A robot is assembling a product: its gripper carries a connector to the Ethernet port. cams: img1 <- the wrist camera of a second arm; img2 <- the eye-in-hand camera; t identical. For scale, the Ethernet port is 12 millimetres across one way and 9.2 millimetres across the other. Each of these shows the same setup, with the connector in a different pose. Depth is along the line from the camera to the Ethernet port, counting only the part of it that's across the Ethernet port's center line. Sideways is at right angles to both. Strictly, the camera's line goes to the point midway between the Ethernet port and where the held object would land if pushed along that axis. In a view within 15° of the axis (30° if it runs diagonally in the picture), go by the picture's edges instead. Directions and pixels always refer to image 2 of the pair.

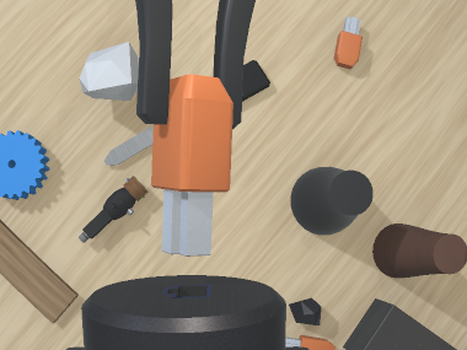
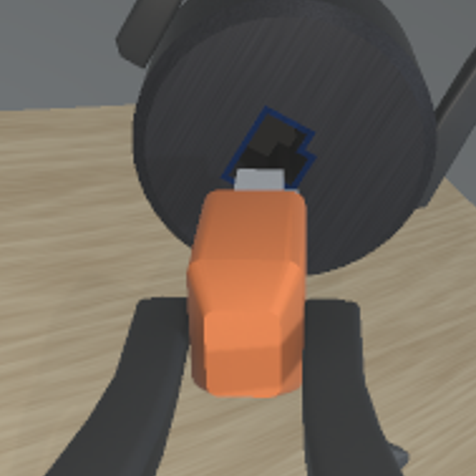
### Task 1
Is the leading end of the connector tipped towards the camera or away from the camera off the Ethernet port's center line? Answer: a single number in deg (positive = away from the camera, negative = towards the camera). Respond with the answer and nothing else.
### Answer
2
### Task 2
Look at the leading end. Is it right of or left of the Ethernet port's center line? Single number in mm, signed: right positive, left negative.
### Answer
-0.8

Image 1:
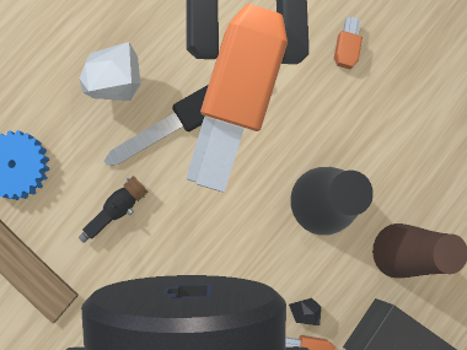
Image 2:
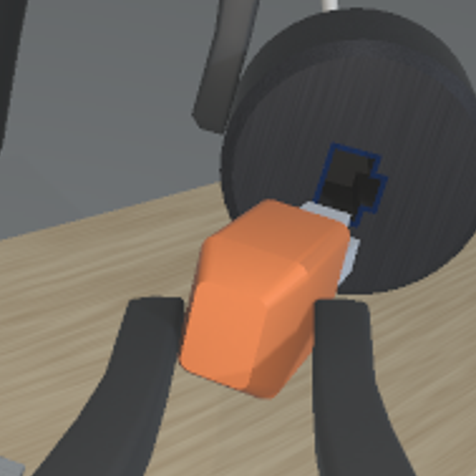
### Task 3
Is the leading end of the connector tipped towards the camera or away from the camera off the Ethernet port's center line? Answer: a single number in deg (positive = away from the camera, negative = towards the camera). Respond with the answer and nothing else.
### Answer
12
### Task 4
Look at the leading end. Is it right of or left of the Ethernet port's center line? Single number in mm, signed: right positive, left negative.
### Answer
-4.1

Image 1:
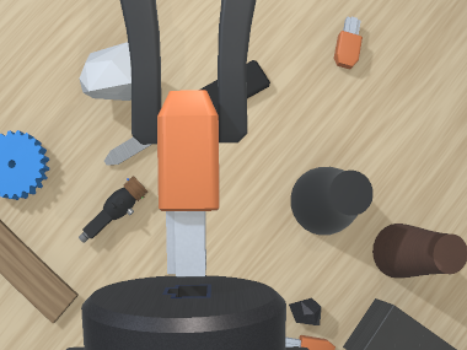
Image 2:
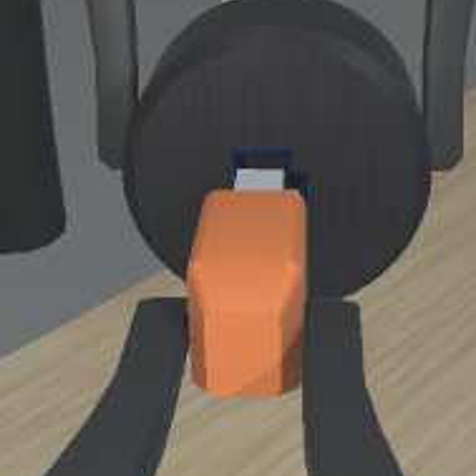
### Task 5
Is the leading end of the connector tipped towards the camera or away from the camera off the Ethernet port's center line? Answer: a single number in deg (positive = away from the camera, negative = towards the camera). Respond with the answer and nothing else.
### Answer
0
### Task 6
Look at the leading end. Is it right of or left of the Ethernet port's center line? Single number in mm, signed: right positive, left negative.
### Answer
0.0

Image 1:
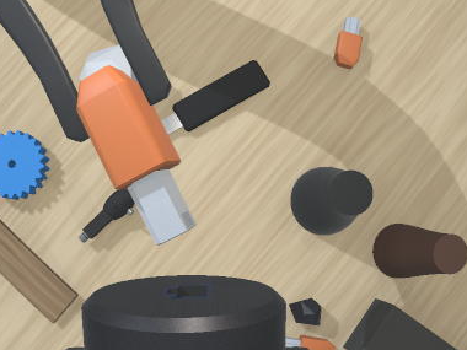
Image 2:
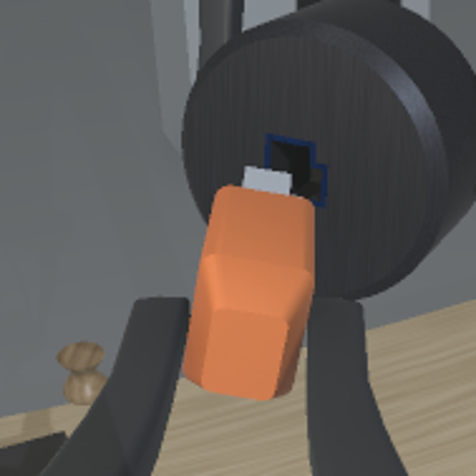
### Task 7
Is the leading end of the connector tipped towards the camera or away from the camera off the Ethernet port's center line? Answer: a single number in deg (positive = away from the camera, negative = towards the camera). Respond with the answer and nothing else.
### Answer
19

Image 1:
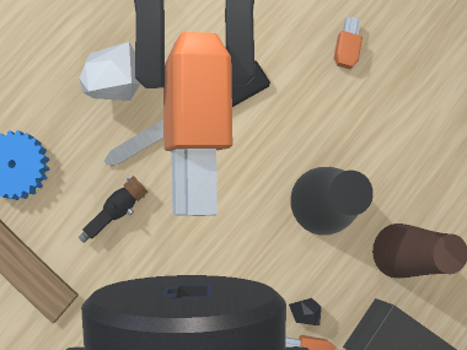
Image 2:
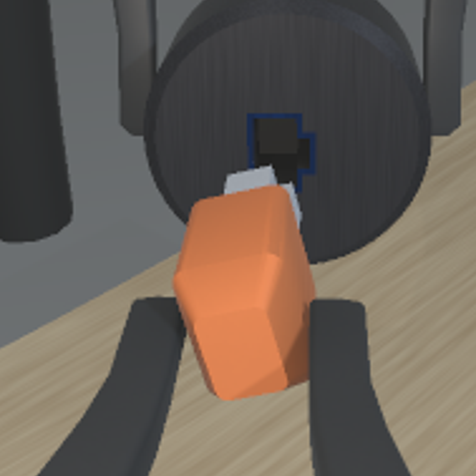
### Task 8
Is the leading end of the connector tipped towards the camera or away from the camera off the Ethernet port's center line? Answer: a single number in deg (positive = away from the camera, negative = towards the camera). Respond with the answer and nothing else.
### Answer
0
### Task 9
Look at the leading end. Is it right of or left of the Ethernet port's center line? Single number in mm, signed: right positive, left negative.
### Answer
-1.4

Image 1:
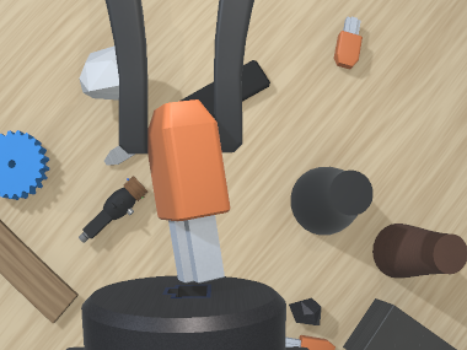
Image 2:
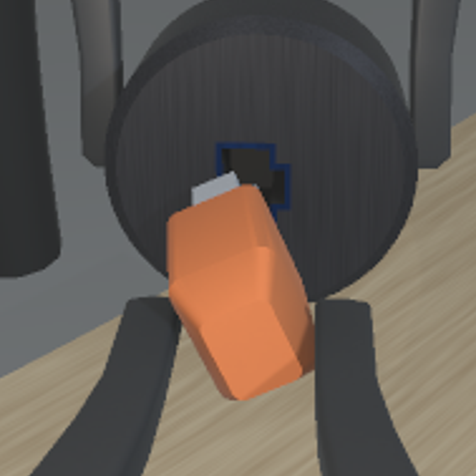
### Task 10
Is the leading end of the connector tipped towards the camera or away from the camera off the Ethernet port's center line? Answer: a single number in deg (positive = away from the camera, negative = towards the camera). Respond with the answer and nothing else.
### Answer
2
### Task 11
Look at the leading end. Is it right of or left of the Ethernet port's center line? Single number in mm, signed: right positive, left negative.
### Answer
-1.9
